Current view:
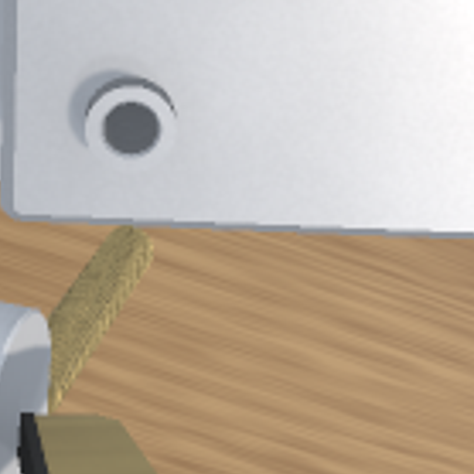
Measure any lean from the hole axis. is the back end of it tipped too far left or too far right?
left
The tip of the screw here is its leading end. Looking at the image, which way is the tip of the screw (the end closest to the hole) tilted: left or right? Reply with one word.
right
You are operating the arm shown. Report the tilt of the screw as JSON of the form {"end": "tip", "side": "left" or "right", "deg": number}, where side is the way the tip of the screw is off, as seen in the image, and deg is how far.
{"end": "tip", "side": "right", "deg": 17}
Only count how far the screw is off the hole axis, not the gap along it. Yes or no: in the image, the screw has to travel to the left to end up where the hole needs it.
No
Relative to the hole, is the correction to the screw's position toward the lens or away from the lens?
Toward the lens
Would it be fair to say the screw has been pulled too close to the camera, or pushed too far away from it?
pushed
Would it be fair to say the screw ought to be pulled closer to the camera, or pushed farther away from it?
pulled
